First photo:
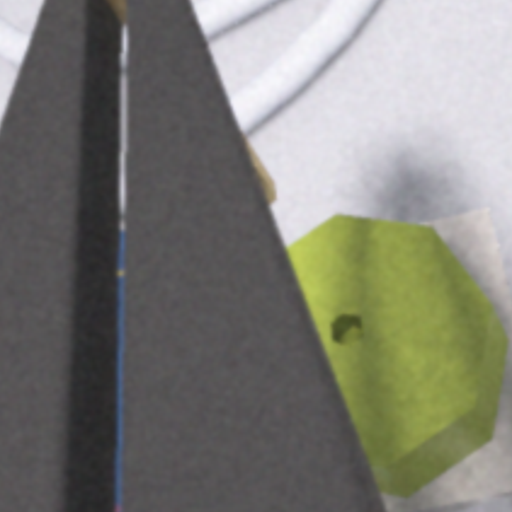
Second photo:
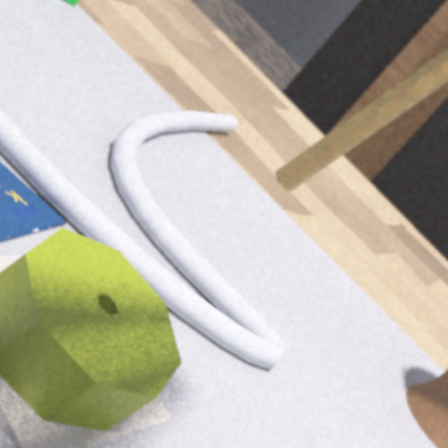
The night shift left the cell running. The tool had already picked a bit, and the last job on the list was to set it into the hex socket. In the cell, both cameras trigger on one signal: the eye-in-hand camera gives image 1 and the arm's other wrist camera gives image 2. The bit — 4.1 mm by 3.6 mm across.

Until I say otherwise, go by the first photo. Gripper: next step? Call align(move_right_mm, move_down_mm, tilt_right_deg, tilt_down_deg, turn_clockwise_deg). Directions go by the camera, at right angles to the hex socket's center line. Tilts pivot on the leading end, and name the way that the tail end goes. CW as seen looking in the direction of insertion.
align(-0.1, 0.0, 0, 0, 0)
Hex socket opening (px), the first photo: (346, 328)
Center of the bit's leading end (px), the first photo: (261, 195)
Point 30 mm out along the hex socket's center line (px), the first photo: (280, 228)
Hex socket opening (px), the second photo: (108, 303)
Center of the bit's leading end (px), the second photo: (282, 182)
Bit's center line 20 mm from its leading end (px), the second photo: (381, 112)
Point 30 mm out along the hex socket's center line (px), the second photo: (242, 209)
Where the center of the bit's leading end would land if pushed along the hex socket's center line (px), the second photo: (109, 304)
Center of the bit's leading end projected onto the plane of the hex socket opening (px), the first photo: (347, 328)
